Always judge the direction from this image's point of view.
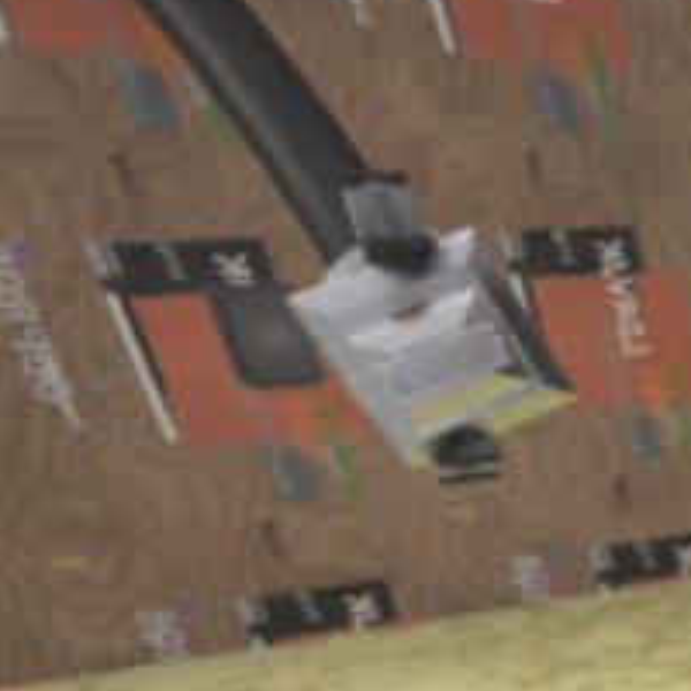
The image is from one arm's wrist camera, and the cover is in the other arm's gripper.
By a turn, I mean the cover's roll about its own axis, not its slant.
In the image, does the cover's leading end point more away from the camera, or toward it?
Toward
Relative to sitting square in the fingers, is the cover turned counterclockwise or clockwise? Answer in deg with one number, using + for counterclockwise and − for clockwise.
18
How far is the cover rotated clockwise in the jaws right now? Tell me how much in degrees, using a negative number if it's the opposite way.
-18
